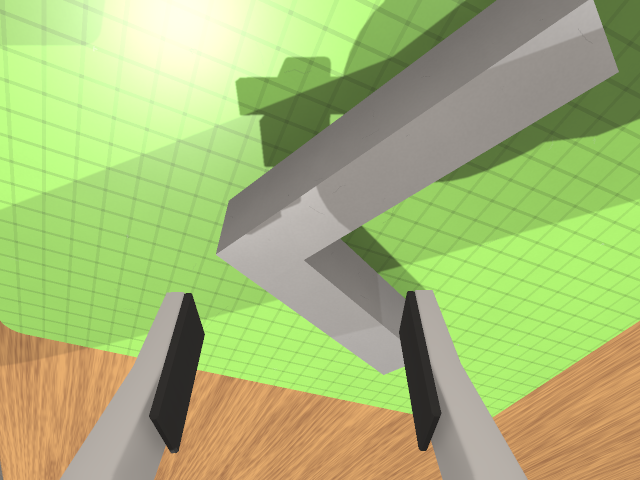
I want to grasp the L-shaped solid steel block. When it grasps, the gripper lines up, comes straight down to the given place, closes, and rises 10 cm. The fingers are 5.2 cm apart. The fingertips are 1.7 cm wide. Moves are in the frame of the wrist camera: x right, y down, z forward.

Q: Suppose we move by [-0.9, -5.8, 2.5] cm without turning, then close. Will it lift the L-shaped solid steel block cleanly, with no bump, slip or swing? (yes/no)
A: no

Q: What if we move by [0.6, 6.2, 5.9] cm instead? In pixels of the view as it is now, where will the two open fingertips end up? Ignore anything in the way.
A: [255, 447] and [388, 446]

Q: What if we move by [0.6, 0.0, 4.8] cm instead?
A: [252, 291] and [394, 290]

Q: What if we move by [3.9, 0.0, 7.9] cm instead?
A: [337, 283] and [456, 282]
